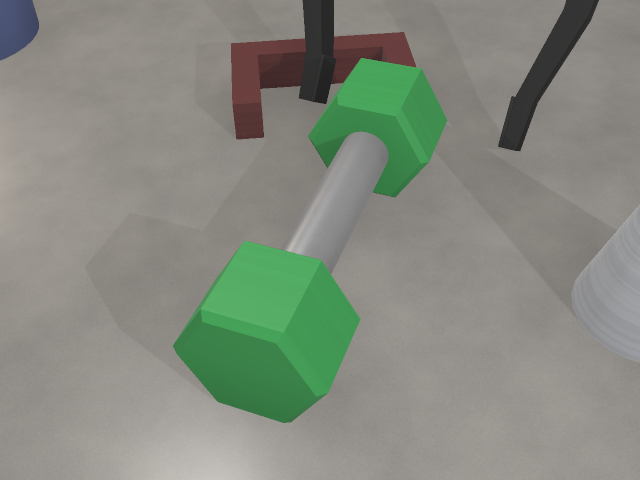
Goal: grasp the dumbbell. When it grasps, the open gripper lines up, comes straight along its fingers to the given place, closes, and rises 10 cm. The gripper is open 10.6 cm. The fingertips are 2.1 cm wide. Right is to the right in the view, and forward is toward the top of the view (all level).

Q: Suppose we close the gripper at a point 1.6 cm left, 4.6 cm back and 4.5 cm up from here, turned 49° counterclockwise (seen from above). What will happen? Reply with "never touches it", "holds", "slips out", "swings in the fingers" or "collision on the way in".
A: slips out
